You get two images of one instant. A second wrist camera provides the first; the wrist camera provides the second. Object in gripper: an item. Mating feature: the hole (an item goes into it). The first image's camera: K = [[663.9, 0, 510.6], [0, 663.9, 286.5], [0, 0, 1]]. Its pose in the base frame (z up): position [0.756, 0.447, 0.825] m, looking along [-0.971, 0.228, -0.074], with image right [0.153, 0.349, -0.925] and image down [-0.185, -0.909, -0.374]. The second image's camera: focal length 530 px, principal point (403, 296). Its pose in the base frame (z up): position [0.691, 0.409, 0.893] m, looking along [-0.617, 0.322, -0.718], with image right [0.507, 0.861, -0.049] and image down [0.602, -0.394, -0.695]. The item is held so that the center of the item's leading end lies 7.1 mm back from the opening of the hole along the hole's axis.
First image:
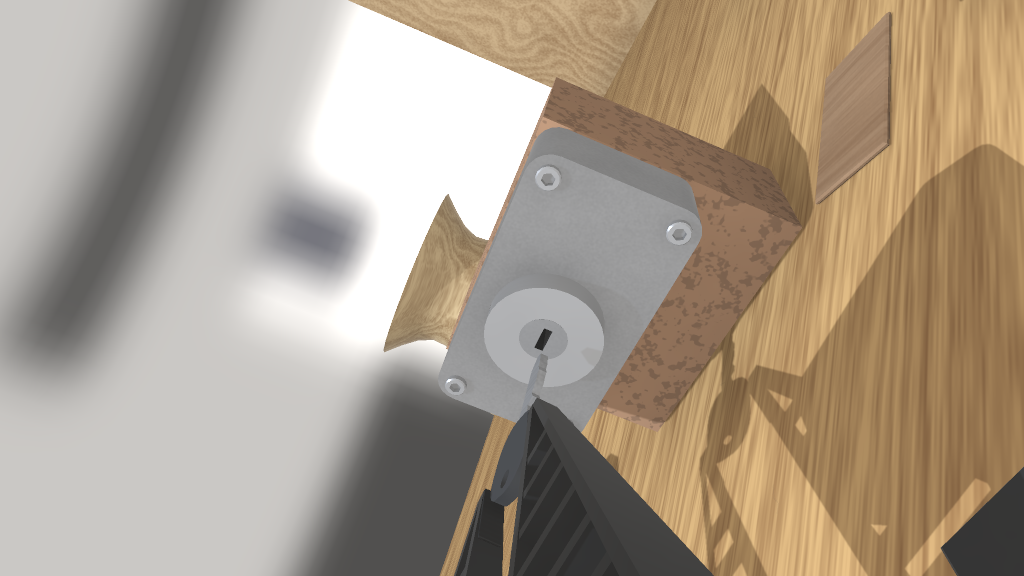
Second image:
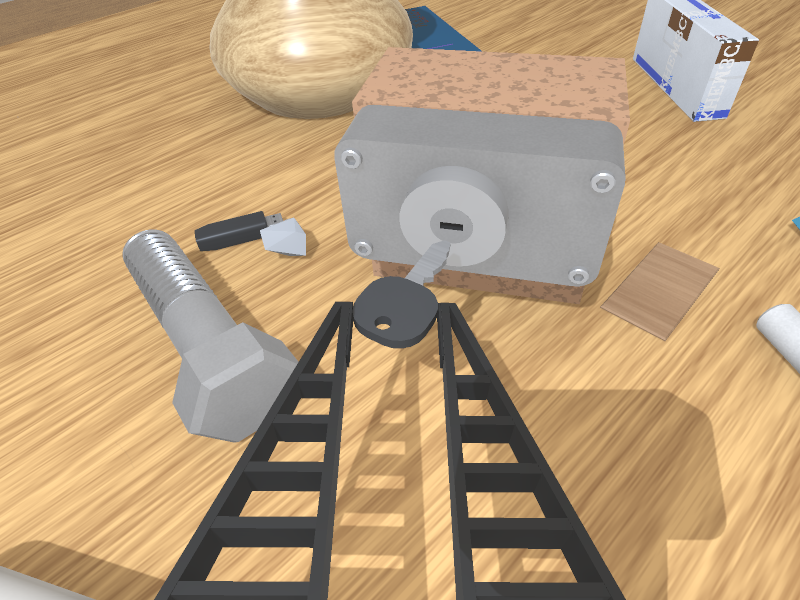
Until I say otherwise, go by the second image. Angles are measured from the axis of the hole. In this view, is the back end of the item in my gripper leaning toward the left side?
Yes
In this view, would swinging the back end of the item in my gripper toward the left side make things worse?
Yes
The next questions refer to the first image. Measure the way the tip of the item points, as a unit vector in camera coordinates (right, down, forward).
[0.23, -0.70, 0.68]
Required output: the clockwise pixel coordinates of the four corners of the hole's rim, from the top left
(544, 328), (552, 331), (542, 350), (534, 347)
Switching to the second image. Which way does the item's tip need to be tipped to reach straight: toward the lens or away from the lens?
Away from the lens, by 3°.
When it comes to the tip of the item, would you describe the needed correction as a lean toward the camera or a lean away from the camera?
Away
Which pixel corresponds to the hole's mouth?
(451, 226)
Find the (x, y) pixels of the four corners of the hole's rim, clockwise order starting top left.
(439, 221), (463, 224), (462, 230), (439, 228)
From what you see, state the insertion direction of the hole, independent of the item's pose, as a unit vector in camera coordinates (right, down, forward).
[0.24, -0.71, 0.67]
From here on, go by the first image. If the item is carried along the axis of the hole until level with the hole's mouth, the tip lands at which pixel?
(545, 339)
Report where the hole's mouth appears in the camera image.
(543, 339)
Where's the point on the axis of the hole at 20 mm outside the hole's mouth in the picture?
(534, 391)
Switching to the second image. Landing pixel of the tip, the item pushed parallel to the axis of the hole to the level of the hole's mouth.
(452, 227)
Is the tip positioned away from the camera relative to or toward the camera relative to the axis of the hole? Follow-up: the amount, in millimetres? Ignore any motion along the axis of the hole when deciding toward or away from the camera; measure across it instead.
away, 0.5 mm
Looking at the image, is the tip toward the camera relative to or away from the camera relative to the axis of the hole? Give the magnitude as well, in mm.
away, 0.5 mm
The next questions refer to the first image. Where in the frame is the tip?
(542, 356)
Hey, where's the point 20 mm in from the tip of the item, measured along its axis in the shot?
(524, 427)
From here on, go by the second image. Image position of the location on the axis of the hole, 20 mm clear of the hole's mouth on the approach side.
(436, 275)
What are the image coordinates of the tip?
(447, 244)
